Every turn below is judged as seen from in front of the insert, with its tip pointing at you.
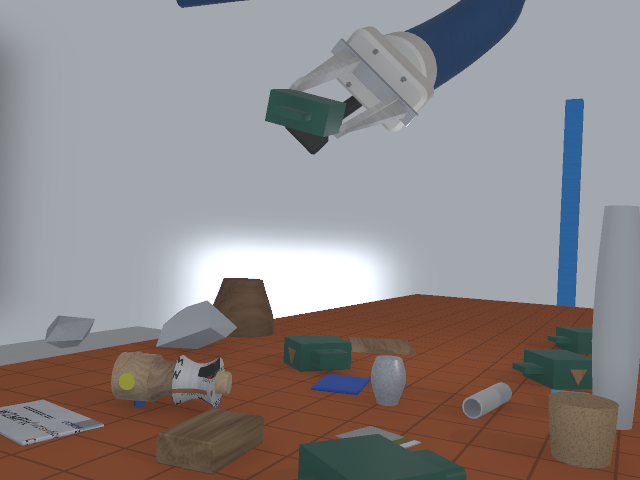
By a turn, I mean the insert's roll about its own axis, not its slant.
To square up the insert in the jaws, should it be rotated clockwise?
yes
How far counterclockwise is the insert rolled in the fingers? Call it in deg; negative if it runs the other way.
30
